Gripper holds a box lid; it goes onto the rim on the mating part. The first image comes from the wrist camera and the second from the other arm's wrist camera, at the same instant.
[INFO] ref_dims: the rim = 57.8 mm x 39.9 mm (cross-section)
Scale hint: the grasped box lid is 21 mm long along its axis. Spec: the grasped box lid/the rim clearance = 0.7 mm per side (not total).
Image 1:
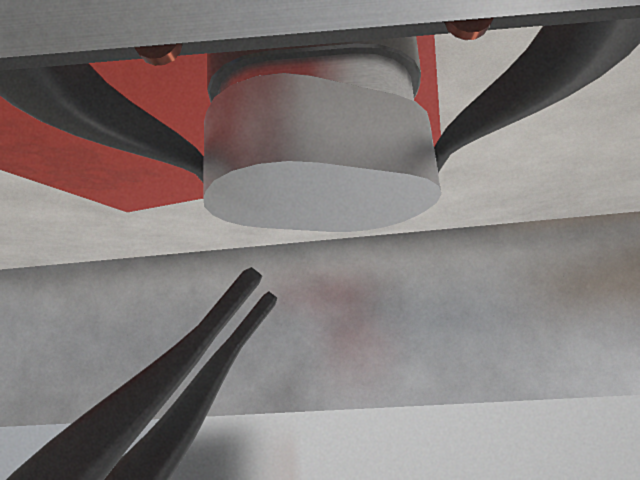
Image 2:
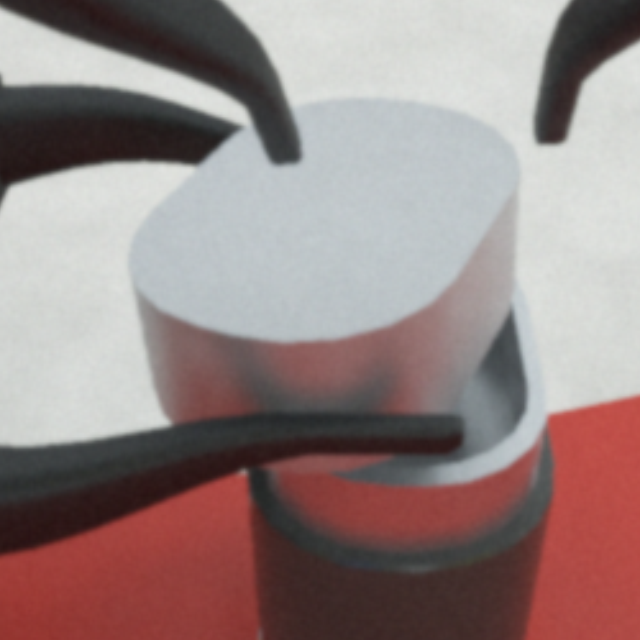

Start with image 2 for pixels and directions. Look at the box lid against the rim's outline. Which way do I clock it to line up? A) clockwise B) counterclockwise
B
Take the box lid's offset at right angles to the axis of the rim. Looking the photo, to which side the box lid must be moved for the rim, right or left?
Right
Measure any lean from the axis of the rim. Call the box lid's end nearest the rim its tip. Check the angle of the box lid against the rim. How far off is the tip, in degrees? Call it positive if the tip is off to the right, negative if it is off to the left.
+3°
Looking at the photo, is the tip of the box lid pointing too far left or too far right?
It's pointing too far right.
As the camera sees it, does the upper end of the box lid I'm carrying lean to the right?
No
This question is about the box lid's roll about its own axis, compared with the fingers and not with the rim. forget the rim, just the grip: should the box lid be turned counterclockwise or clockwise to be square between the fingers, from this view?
counterclockwise
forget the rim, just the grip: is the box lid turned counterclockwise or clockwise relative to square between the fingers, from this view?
clockwise
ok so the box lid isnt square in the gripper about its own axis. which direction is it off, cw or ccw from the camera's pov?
cw
